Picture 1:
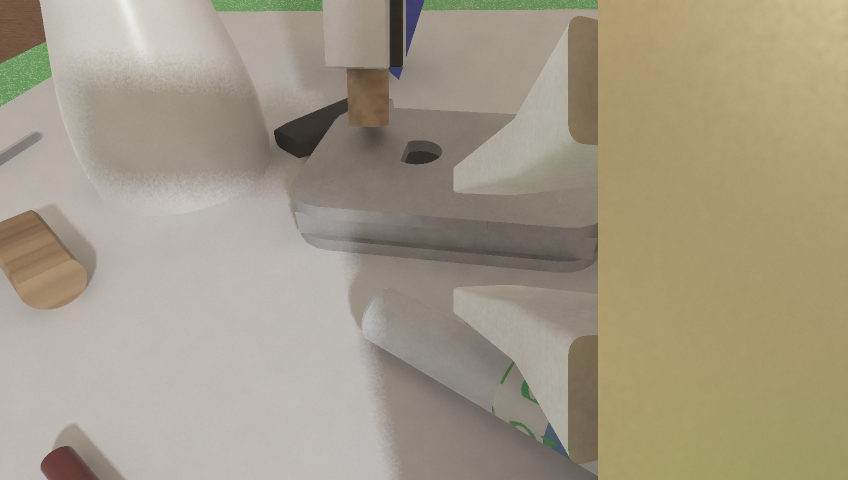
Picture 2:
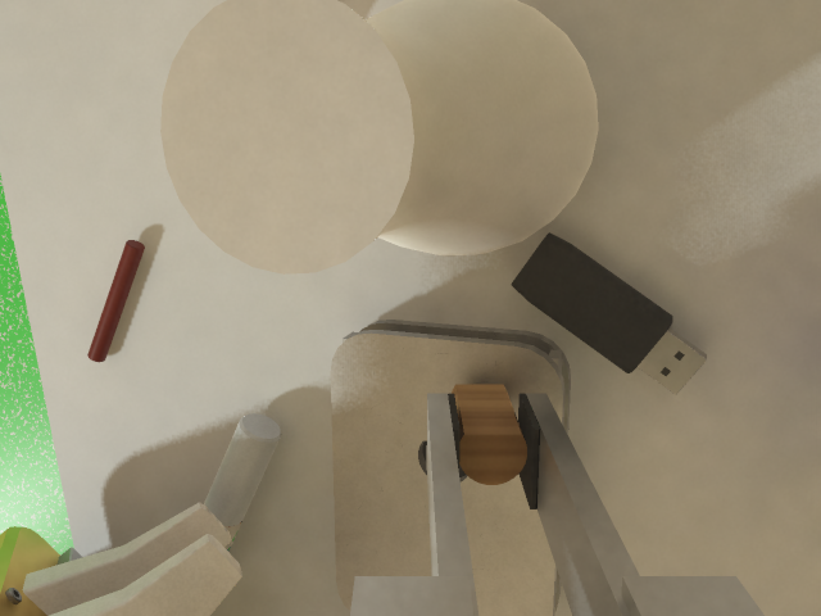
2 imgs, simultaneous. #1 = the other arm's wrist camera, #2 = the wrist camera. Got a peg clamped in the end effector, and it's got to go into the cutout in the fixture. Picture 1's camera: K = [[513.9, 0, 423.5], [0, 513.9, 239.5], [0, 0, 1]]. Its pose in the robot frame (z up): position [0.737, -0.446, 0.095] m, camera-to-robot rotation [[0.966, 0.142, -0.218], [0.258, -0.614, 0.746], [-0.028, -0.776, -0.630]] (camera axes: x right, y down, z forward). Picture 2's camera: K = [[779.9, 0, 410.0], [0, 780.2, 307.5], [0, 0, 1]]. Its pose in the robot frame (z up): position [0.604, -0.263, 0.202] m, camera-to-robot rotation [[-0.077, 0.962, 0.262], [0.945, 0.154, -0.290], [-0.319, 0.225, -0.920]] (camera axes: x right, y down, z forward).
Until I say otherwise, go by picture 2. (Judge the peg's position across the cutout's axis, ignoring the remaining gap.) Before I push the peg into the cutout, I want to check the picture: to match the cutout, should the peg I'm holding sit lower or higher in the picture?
lower

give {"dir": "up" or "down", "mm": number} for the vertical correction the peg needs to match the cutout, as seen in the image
{"dir": "down", "mm": 19}
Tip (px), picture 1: (366, 123)
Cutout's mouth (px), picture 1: (418, 151)
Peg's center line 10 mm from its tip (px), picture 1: (365, 92)
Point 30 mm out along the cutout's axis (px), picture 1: (414, 55)
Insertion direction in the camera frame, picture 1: [0.03, 0.78, 0.63]
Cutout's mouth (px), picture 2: (445, 458)
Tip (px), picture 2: (479, 400)
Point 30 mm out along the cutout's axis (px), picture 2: (409, 510)
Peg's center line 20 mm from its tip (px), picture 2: (486, 430)
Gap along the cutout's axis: 4 mm
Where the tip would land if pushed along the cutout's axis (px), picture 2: (482, 395)
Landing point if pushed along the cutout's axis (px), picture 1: (367, 133)

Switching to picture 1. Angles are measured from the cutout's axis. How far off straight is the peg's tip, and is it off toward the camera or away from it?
18°, toward the camera

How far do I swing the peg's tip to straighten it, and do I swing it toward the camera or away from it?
18°, away from the camera

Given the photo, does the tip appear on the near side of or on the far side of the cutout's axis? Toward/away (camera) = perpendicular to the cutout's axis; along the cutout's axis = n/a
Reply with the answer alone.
Far side

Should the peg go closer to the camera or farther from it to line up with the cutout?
Closer

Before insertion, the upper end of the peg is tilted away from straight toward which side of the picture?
Right

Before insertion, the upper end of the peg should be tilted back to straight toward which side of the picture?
Left
